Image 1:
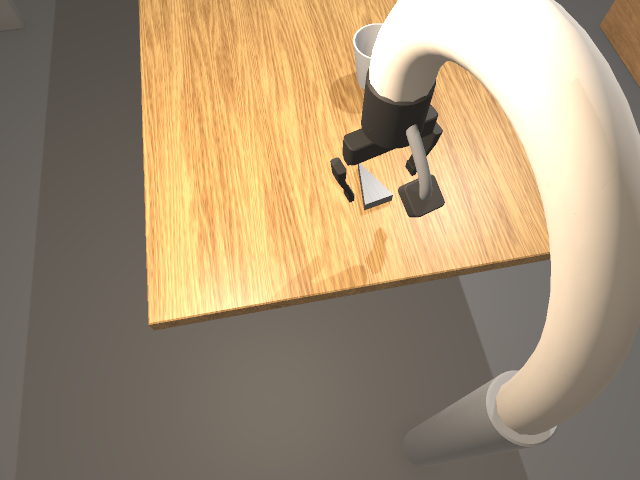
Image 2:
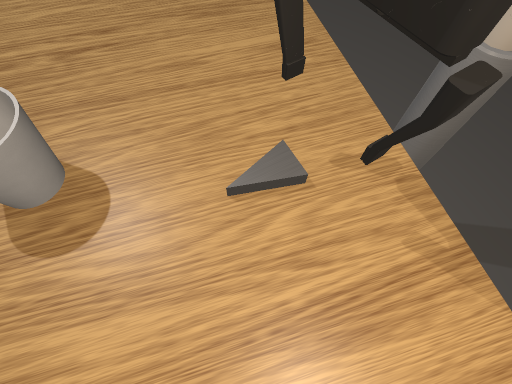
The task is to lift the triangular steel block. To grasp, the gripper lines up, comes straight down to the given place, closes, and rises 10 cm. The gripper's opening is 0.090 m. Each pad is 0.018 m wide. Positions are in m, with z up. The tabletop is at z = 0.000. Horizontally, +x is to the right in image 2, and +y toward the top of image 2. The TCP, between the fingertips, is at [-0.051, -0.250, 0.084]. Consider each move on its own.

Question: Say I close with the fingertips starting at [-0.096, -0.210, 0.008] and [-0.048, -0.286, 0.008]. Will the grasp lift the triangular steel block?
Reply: Yes

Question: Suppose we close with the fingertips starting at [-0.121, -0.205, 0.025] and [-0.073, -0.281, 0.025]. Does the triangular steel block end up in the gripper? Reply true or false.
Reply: false

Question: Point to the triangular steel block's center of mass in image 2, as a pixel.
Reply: [272, 171]
